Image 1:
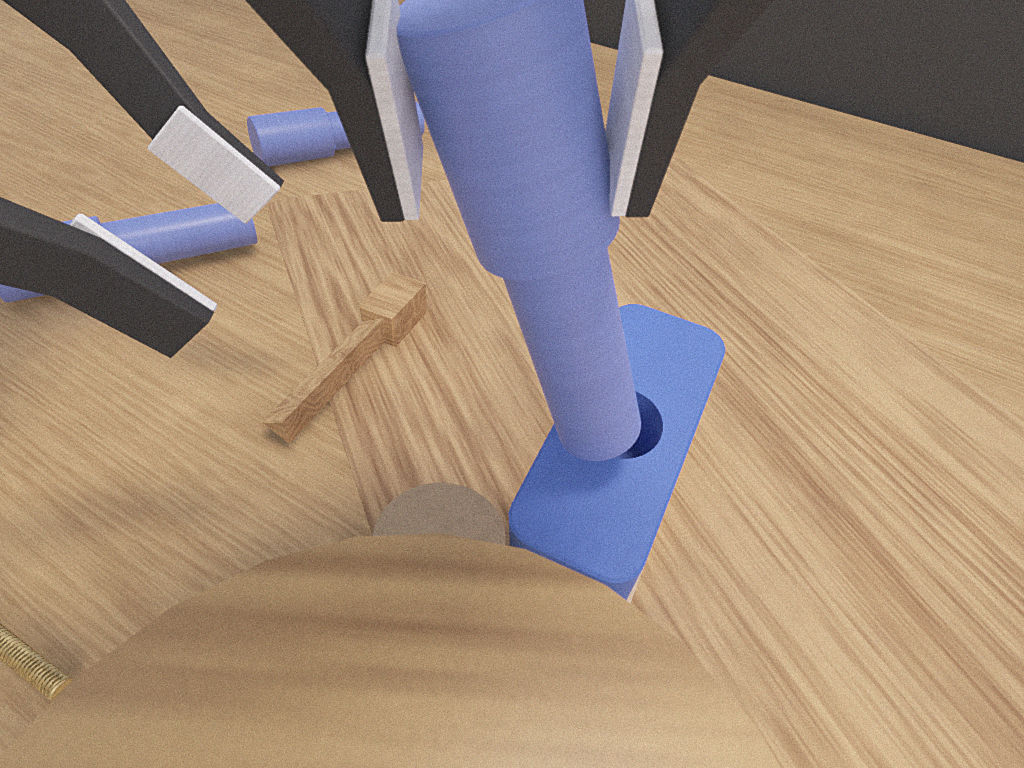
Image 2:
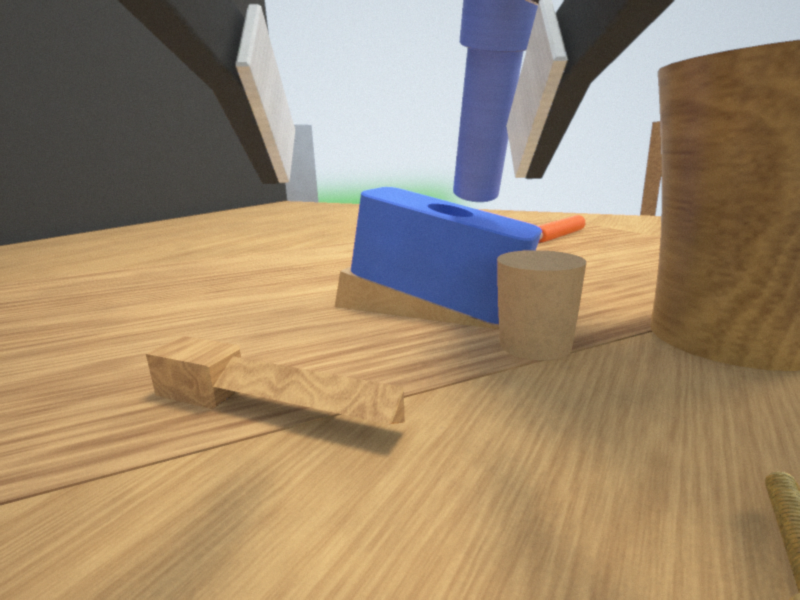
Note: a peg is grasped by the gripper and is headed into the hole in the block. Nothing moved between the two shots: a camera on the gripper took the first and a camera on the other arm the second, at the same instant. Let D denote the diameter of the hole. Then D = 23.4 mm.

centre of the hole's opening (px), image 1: [621, 422]
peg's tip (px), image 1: [599, 426]
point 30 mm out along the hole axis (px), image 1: [638, 359]
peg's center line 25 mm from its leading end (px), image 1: [581, 361]
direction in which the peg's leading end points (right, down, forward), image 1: [0.26, 0.66, 0.71]
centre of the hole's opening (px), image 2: [450, 210]
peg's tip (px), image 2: [475, 191]
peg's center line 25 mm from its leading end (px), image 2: [483, 138]
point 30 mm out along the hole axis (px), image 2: [464, 147]
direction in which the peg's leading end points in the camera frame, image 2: [-0.02, 0.78, 0.63]
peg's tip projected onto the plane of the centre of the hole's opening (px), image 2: [469, 217]
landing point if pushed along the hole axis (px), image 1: [594, 448]
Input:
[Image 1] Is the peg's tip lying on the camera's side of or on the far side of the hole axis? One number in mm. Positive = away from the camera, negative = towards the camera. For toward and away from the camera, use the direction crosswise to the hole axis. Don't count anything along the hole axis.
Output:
-10.6
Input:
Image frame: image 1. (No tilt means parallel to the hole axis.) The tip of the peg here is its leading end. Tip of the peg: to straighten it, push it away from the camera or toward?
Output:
Away
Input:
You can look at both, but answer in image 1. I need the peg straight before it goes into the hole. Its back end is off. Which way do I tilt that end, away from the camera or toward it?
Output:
Toward the camera.
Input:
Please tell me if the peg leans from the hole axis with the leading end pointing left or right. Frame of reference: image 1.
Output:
right
